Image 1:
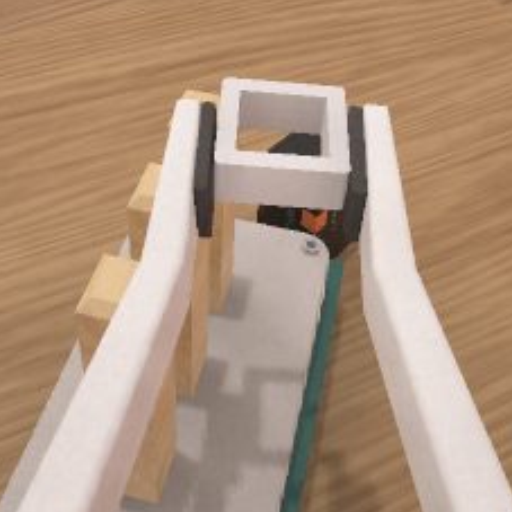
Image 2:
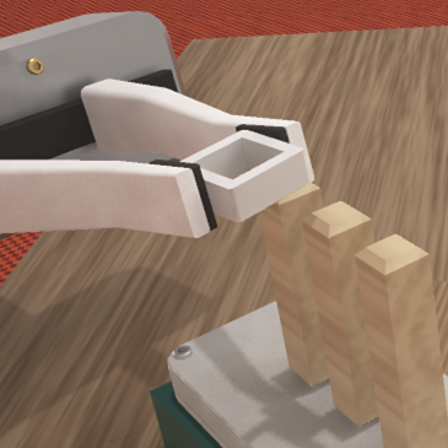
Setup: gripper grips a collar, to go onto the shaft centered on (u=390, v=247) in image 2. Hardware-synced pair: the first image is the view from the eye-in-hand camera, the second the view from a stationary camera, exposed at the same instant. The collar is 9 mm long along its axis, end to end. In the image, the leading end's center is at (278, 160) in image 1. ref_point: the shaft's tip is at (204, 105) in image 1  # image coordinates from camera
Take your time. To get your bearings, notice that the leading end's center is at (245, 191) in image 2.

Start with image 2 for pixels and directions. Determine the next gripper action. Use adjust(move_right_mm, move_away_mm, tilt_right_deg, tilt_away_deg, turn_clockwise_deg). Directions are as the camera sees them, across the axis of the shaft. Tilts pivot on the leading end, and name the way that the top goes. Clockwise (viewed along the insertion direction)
adjust(30.1, -13.6, 2, 1, 11)
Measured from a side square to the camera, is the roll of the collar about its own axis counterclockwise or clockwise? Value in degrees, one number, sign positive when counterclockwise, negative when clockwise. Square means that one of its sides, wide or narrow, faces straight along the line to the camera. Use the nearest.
34
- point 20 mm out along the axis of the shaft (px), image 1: (205, 26)
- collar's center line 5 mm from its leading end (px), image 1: (281, 139)
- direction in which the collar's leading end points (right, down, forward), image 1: [-0.09, 0.80, 0.60]
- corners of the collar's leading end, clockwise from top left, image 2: (178, 200), (251, 161), (311, 182), (238, 224)
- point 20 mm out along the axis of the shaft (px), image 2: (380, 169)
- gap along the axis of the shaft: 13.2 mm
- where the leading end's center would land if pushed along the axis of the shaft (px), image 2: (255, 241)
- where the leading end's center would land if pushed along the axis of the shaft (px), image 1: (273, 214)
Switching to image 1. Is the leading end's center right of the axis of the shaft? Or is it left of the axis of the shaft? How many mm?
right, 14.3 mm
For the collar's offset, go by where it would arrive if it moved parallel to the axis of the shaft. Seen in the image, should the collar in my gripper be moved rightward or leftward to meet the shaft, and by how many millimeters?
Leftward, 14.3 mm
